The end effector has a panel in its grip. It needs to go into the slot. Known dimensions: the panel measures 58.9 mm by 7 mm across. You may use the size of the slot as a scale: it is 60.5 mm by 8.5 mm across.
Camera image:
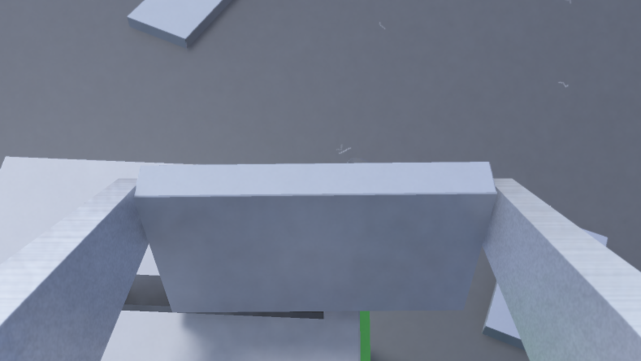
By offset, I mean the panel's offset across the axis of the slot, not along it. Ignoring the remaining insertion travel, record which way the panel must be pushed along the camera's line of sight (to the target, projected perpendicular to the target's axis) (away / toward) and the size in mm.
Away, 7.3 mm
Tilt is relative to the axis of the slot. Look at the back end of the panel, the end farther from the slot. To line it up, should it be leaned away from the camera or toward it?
Toward it
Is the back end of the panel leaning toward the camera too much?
No
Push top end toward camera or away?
toward
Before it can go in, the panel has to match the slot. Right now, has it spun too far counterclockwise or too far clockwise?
counterclockwise
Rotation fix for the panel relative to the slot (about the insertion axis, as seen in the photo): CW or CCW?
CW
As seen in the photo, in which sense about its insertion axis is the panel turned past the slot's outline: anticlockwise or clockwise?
anticlockwise
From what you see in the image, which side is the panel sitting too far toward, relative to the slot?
The right
